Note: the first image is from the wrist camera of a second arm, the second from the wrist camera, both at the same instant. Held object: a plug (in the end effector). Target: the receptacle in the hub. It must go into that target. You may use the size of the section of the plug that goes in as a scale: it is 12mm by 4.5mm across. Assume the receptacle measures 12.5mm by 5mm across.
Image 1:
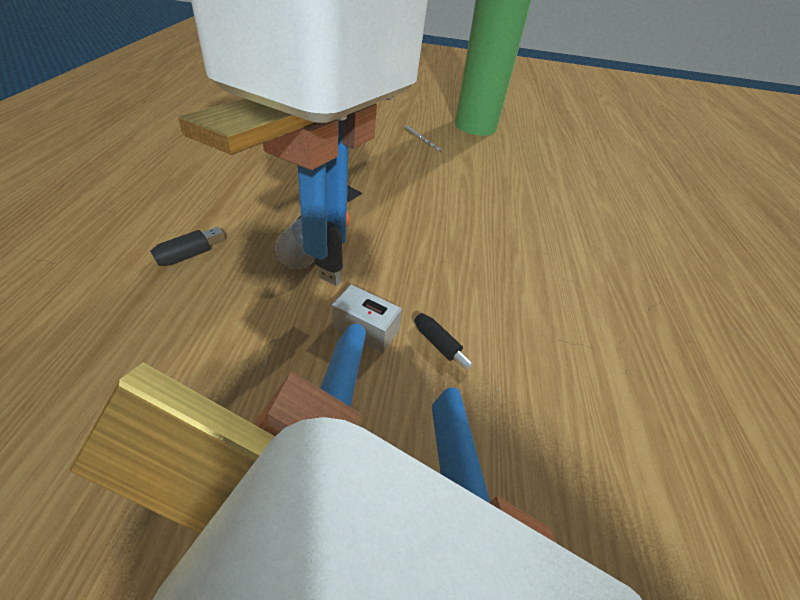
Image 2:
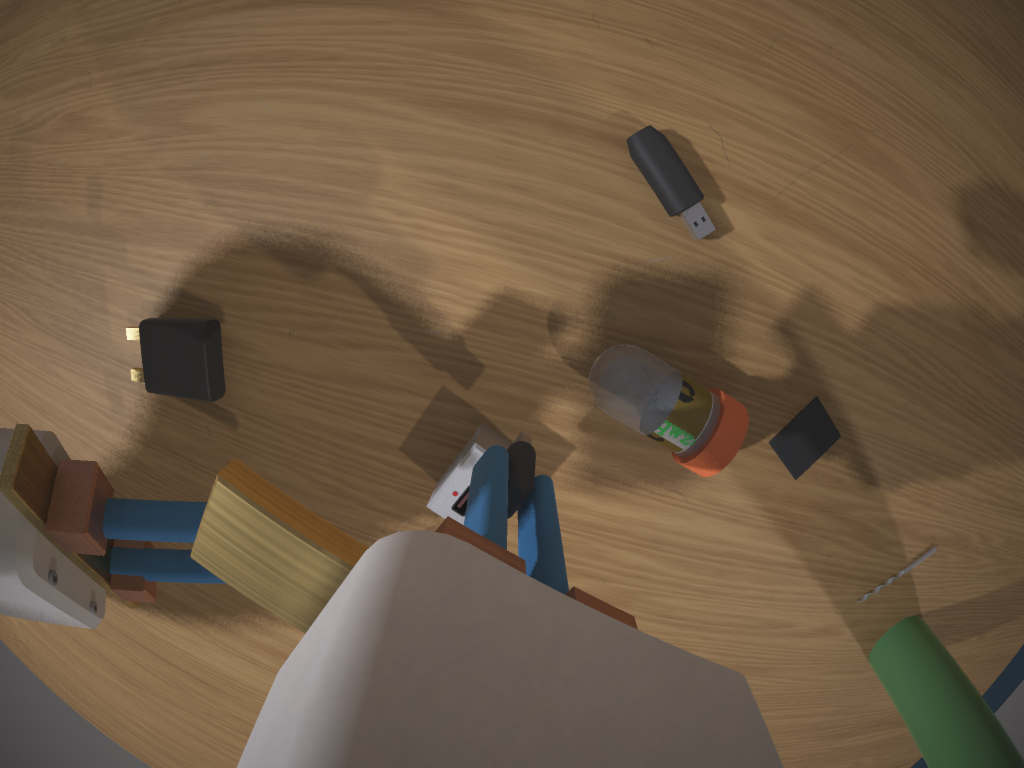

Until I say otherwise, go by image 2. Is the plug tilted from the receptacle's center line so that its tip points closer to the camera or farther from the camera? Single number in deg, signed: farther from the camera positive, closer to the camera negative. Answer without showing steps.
0
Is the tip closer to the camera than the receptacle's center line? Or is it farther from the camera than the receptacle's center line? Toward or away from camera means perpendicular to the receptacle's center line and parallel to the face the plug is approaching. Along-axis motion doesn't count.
closer
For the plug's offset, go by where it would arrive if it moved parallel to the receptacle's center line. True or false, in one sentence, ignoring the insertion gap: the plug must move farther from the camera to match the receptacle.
True, it must move farther from the camera.
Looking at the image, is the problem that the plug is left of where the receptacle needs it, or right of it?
It's right of it.
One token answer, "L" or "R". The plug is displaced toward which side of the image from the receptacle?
R
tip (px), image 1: (330, 279)
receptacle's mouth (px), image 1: (374, 306)
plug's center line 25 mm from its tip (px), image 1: (327, 246)
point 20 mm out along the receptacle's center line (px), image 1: (376, 281)
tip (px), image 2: (516, 447)
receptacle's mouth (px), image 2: (466, 501)
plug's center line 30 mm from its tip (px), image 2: (510, 487)
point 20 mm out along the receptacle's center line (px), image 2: (457, 529)
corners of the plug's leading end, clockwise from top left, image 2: (522, 430), (532, 438), (512, 462), (501, 455)
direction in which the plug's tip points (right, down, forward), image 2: [0.07, -0.28, 0.96]
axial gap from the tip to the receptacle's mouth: 3.0 mm
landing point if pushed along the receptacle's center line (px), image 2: (517, 443)
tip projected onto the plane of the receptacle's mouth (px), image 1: (330, 283)
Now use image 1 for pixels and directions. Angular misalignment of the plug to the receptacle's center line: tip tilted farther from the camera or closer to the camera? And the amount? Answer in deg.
0 deg
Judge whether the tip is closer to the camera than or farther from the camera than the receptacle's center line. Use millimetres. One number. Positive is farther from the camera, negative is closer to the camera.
18.5
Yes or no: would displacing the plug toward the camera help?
Yes
